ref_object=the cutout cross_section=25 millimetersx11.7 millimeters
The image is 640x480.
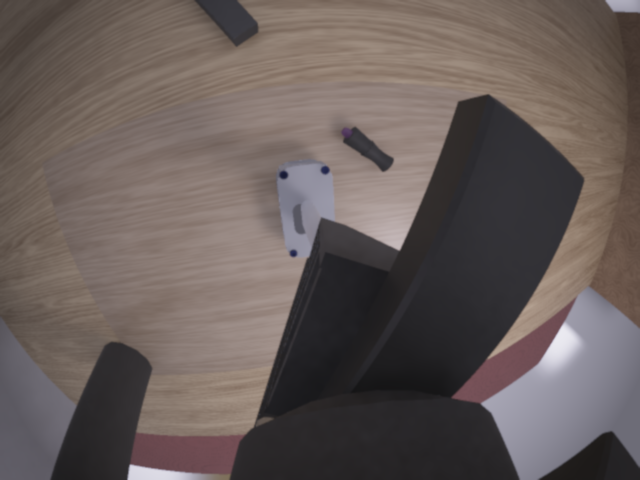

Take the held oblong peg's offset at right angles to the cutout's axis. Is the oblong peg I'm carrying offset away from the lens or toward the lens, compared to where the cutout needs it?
It's offset toward the lens.
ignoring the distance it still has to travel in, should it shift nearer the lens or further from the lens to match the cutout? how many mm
further from the lens, 1.6 mm
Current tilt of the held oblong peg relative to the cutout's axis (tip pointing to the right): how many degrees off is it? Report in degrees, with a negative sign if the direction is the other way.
0.0
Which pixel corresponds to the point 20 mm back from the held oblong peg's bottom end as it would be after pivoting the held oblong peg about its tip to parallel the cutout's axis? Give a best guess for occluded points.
x=312, y=224
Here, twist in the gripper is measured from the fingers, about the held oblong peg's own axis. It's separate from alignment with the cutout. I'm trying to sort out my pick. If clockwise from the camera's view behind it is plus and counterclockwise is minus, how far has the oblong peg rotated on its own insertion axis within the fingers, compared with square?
-23.1°
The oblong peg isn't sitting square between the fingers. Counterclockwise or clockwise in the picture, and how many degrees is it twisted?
Counterclockwise, 23.1°
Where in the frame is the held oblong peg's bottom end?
x=308, y=214
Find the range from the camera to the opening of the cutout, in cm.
19.2 cm
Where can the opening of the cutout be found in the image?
x=301, y=219
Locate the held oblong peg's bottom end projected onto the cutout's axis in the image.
x=301, y=219
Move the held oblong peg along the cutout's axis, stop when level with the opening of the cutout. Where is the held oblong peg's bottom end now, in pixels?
x=308, y=214
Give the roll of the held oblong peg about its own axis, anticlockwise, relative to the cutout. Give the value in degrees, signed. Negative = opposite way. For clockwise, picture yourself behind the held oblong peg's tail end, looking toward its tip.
+0.3
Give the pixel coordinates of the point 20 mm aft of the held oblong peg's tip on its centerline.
x=312, y=224
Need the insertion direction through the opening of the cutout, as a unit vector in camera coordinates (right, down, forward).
[-0.20, -0.42, 0.88]
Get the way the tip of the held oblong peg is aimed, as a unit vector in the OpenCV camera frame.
[-0.20, -0.42, 0.88]
